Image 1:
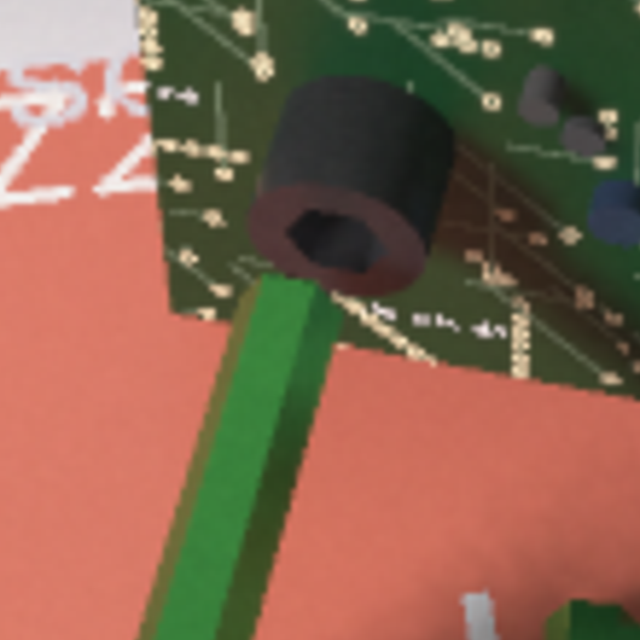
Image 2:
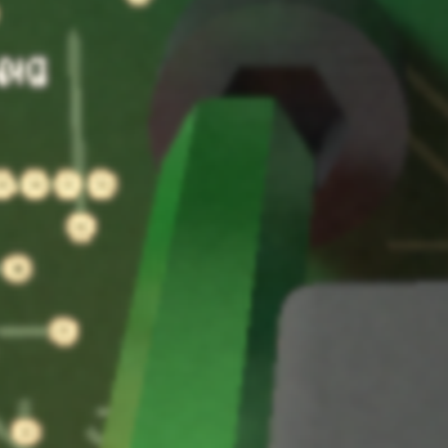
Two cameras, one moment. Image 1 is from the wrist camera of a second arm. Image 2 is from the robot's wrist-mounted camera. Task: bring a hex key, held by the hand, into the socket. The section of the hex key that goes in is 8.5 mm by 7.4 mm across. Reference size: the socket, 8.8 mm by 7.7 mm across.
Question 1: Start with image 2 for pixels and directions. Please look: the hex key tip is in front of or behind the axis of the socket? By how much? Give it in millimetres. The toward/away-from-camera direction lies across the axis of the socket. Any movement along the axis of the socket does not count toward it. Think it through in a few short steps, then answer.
Image 2: tip at (238, 159), socket at (277, 129)
Image 1: tip at (293, 299), socket at (336, 241)
Let g be the gap along the axis, d the offset away from image 2's camera, and s the offset to the right in image 2
s ≈ -1.9 mm
In image 2 it looks 2.0 mm out along the axis: 0.28 g + 0.96 d + 0.02 s = 2.0
In image 1 it looks 5.3 mm out along the axis: 0.83 g + 0.55 d - 0.01 s = 5.3
Solving: g = 6.1 mm, d = 0.3 mm
Answer: 0.3 mm behind
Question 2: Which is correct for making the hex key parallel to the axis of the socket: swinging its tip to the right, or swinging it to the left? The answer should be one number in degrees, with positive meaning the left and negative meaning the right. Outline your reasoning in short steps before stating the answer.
Tip at (238, 159)
30 mm back along its center line: (211, 350)
If it were straight, that would be at (204, 340)
The difference has a component of 8.5 px to the right
At about 21.17 px/mm, that's 8.5 / 21.17 = 0.4 mm
Its back end leans asin(0.4 / 30) = 1° that way, so its tip points to the left
Answer: -1
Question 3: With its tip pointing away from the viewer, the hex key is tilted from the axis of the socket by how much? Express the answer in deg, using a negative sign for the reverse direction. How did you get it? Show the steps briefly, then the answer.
Tip at (238, 159)
30 mm back along its center line: (211, 350)
If it were straight, that would be at (204, 340)
The difference has a component of 8.3 px away from the viewer
At about 19.85 px/mm, that's 8.3 / 19.85 = 0.4 mm
Its back end leans asin(0.4 / 30) = 1° that way, so its tip points toward the viewer
Answer: -1
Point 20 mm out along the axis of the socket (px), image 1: (272, 453)
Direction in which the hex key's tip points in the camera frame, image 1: [0.19, -0.70, 0.68]
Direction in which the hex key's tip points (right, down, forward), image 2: [0.01, -0.35, 0.94]
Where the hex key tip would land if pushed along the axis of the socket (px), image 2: (244, 129)
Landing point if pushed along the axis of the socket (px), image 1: (313, 237)
